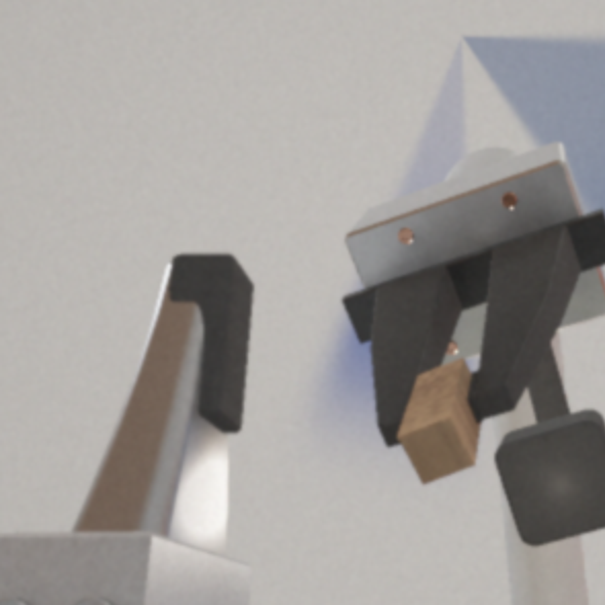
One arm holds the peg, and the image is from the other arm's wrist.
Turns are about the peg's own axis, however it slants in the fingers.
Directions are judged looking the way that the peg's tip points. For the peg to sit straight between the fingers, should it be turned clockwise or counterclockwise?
counterclockwise

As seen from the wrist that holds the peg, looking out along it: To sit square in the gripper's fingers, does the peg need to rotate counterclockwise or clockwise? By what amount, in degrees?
counterclockwise, 5 deg
